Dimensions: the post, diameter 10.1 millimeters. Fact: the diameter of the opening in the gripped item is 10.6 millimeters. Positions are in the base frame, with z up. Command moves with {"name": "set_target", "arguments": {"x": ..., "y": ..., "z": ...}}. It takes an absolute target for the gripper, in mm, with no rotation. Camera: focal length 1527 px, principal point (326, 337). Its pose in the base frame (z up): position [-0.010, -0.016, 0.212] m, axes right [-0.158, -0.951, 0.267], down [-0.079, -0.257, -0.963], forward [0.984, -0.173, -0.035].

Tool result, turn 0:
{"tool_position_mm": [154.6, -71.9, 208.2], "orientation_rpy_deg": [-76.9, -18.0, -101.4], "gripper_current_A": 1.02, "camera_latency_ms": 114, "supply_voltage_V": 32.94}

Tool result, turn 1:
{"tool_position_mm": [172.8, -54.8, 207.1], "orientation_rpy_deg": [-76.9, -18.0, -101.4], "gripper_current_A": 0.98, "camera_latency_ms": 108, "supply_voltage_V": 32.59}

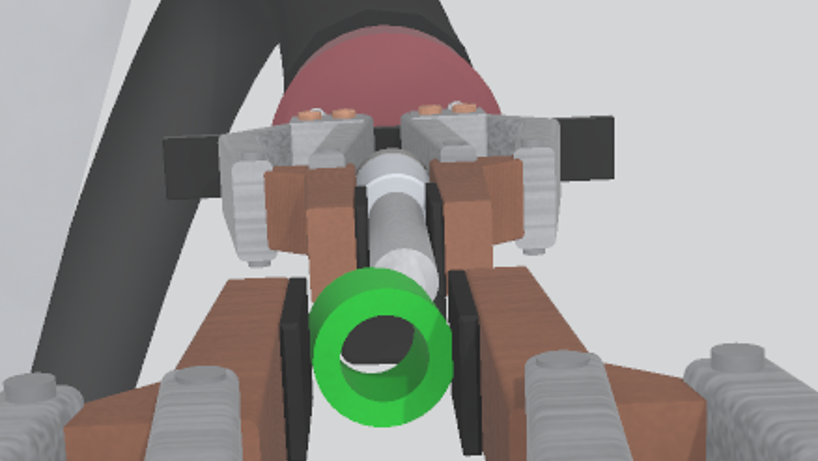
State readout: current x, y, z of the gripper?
[172.8, -54.8, 207.1]

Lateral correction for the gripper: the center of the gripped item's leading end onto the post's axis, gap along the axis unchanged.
{"name": "set_target", "arguments": {"x": 171.9, "y": -59.4, "z": 208.2}}
